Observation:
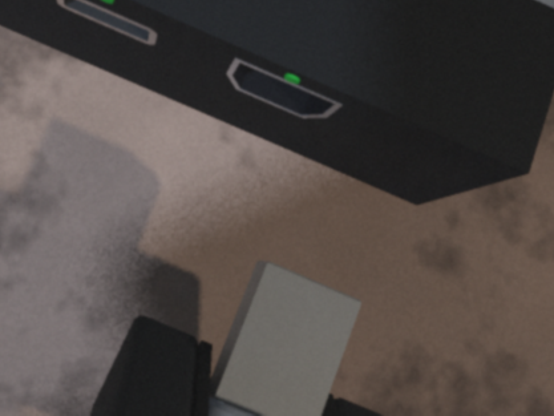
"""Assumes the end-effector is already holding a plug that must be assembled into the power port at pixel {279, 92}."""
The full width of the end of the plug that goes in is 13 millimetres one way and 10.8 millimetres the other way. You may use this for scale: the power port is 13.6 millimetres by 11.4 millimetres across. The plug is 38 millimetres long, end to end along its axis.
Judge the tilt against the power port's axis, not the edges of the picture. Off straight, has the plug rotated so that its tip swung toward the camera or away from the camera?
Toward the camera

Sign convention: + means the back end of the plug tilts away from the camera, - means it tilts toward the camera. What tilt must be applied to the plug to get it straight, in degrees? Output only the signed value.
-3

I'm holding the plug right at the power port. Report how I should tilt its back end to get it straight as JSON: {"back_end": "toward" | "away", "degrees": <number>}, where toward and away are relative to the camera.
{"back_end": "toward", "degrees": 3}

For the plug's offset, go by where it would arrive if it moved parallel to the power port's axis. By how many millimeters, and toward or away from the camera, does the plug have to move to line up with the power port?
2 mm toward the camera.

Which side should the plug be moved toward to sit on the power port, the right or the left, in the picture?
left
